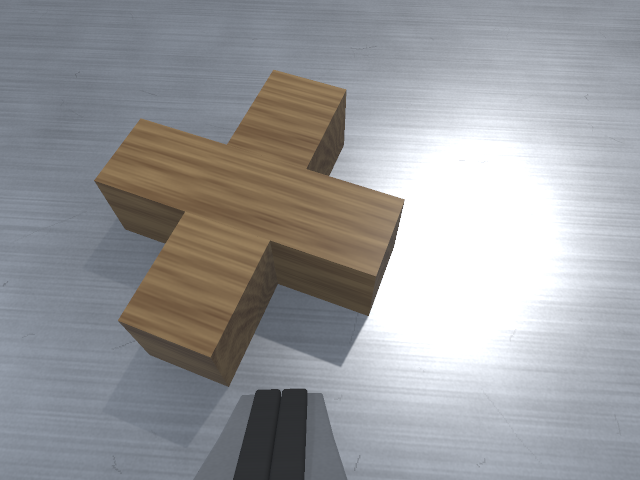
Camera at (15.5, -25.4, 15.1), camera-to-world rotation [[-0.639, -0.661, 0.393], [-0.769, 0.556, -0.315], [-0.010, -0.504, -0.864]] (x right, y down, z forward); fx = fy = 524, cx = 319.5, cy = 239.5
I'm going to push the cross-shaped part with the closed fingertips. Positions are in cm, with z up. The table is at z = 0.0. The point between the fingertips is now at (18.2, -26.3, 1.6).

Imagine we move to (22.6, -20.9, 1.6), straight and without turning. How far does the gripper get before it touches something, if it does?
All the way

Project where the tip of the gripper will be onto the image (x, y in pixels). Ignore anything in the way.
(2, 422)

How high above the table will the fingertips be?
1.6 cm

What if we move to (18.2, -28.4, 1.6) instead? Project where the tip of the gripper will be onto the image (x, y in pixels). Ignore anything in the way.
(345, 367)
